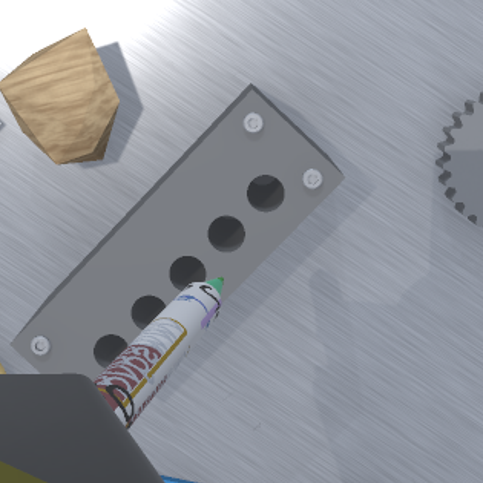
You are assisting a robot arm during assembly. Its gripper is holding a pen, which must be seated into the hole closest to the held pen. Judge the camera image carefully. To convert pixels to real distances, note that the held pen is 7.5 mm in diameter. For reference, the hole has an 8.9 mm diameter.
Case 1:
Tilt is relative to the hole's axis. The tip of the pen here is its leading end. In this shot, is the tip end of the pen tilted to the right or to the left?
It's tilted to the right.
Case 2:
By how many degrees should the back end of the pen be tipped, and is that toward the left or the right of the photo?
12.4°, toward the right.
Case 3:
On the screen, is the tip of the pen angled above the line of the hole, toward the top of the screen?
Yes
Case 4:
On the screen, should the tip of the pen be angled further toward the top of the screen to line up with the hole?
No
